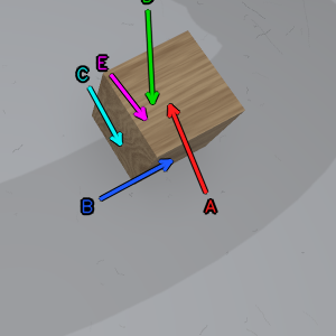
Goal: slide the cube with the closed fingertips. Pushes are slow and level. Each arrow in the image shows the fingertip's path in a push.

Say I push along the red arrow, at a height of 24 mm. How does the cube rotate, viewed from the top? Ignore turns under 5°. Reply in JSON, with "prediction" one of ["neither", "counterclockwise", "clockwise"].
{"prediction": "counterclockwise"}
